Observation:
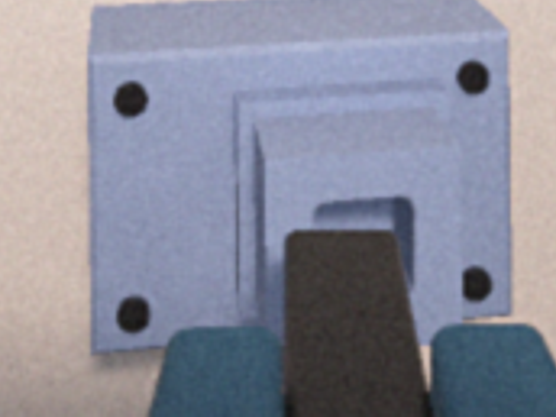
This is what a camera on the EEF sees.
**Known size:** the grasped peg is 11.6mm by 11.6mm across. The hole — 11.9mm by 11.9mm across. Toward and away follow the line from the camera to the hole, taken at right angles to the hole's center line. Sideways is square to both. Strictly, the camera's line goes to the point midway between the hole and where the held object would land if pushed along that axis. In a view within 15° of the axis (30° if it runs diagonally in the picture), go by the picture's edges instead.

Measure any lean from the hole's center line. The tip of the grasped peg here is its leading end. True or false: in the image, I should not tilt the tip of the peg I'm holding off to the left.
False

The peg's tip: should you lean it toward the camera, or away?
toward

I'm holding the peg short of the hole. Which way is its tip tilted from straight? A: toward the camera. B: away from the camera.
B

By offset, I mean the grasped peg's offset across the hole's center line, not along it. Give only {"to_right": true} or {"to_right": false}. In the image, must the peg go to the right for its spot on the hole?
{"to_right": true}

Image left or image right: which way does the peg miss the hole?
Image left

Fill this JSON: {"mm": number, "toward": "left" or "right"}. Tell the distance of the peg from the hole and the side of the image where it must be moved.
{"mm": 3.6, "toward": "right"}

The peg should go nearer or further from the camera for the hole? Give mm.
Further, 7.8 mm.

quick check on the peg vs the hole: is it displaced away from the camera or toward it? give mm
toward the camera, 7.8 mm
